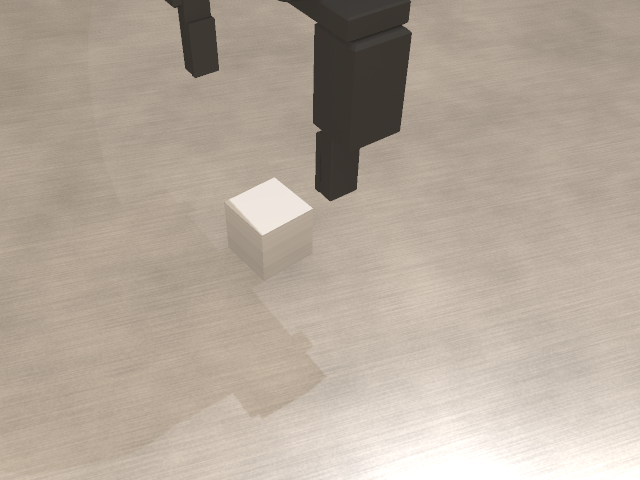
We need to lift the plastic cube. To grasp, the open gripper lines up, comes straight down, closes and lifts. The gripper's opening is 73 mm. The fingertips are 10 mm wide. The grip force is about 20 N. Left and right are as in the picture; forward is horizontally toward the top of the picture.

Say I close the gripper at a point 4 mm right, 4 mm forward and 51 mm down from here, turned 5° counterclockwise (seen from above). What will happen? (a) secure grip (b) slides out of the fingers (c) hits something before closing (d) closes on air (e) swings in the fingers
a
